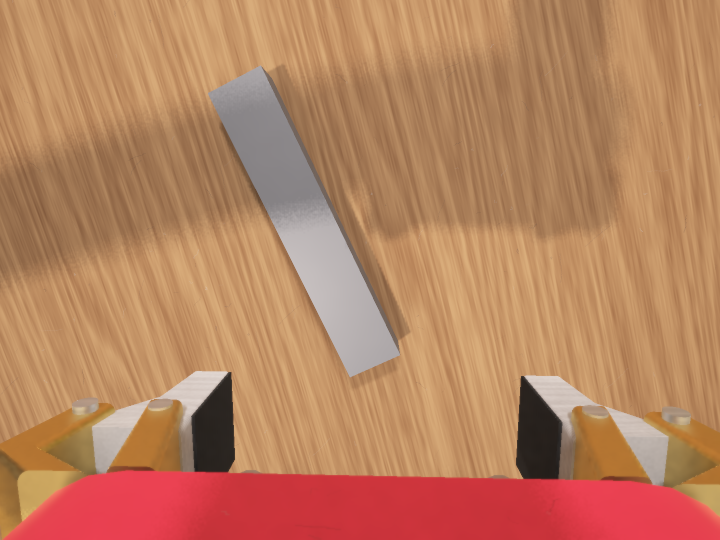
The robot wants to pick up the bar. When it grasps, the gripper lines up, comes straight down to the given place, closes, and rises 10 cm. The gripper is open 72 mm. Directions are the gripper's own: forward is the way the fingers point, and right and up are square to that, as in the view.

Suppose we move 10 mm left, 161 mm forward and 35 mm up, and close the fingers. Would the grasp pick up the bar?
No

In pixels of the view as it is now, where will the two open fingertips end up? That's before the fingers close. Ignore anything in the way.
[297, 232] and [419, 233]

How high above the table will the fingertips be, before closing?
6 mm
